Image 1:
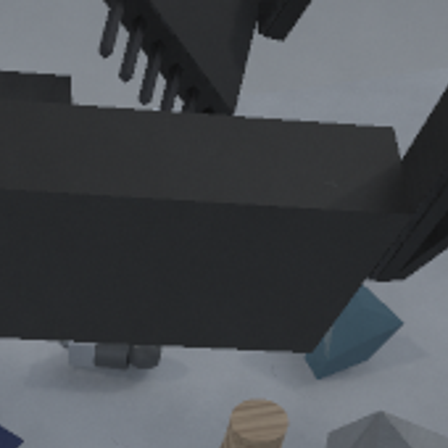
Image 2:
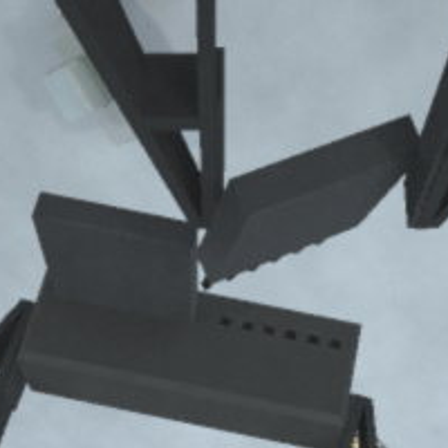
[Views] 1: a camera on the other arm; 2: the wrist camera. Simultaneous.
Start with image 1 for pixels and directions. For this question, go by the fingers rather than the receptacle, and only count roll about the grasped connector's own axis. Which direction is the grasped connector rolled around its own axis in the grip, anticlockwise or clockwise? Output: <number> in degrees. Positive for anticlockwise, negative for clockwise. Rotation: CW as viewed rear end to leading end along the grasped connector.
+26
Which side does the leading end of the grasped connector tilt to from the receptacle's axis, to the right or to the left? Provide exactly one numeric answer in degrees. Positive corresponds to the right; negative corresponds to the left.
-17
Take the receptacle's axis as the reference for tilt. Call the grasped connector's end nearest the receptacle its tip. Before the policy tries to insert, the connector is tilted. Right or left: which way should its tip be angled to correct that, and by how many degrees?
Right, 17 degrees
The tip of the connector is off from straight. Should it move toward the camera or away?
toward
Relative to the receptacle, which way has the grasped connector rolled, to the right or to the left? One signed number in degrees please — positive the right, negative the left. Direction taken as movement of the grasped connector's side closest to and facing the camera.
+40
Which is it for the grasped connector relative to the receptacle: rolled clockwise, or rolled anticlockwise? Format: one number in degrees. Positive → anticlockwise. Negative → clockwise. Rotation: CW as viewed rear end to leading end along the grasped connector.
+40
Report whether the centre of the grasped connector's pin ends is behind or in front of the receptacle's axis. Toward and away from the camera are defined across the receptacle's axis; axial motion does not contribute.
in front
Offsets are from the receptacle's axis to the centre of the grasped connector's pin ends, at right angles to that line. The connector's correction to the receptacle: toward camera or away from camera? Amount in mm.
Away from camera, 2.9 mm.
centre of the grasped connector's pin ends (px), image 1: [153, 112]
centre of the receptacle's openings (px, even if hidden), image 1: [203, 226]
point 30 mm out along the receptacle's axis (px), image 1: [186, 80]
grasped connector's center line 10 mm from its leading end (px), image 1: [167, 56]
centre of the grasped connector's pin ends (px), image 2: [262, 263]
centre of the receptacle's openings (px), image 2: [280, 331]
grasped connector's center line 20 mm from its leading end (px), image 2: [297, 213]
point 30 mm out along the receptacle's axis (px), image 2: [300, 238]
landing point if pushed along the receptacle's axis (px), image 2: [253, 327]
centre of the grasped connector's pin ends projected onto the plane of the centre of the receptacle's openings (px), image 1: [164, 221]
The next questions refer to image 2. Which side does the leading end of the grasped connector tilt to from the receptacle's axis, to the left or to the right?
left
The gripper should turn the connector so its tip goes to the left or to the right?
So the tip goes to the right.
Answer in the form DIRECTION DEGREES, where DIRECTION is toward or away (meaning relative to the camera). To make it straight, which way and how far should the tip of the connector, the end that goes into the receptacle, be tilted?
toward 13
